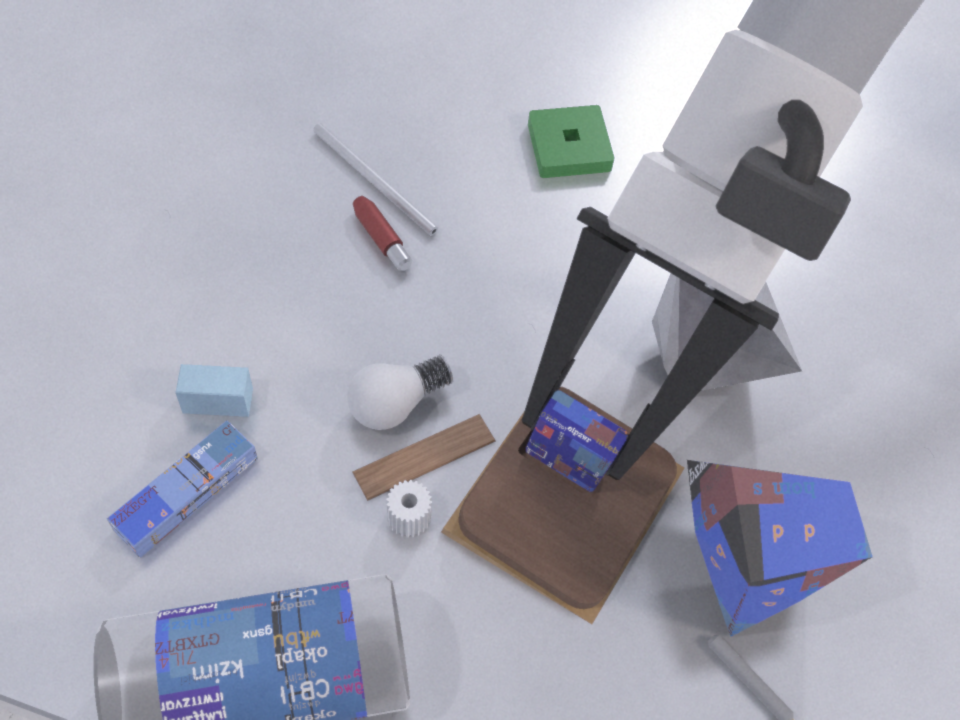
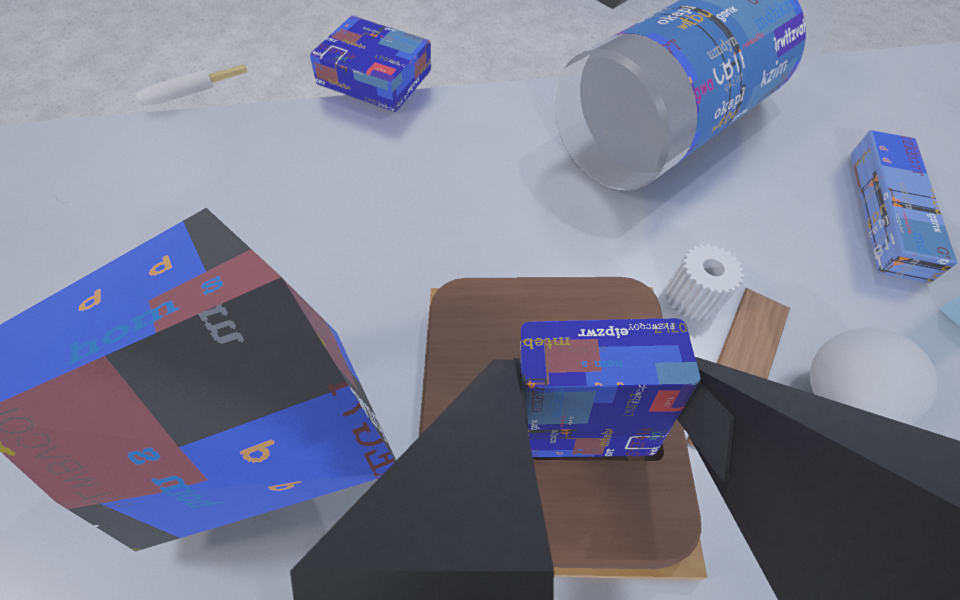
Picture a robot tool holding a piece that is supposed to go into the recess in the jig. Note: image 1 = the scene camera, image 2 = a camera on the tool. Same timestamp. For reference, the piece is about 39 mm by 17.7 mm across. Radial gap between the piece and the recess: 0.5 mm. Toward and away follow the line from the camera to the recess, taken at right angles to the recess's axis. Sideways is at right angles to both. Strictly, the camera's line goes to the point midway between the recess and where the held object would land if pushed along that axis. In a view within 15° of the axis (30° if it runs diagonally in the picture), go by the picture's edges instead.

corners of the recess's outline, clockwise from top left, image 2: (526, 400), (655, 400), (665, 461), (528, 459)
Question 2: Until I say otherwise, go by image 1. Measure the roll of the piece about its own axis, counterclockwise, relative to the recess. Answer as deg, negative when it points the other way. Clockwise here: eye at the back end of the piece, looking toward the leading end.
+1
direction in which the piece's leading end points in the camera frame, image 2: [0.05, 0.59, 0.81]
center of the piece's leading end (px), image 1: (566, 458)
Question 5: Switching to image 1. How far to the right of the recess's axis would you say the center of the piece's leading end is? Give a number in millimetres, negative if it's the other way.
+2.8
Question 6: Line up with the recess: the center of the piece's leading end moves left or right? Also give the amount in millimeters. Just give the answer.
2.8 mm left
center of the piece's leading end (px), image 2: (586, 427)
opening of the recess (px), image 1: (559, 459)
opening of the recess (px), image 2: (593, 429)
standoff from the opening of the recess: 3.9 mm
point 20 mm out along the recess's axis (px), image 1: (567, 442)
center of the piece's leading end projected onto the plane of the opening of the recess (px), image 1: (565, 461)
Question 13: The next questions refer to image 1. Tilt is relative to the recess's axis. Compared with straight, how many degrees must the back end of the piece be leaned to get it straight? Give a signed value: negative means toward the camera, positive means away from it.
+3°
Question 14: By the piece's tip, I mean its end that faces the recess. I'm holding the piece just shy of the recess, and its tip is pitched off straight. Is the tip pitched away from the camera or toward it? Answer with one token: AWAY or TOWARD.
AWAY
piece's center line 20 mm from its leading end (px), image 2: (594, 397)
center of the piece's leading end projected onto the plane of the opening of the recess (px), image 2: (584, 431)
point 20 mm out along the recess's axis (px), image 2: (603, 404)
